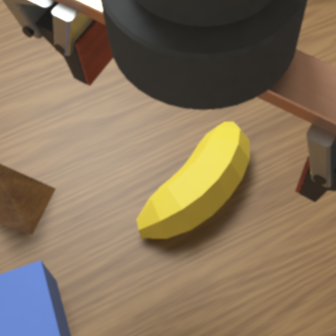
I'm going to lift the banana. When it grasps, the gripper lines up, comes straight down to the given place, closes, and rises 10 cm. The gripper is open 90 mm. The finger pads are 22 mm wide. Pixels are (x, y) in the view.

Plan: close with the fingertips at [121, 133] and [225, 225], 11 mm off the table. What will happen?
It's held firmly, and lifts cleanly.
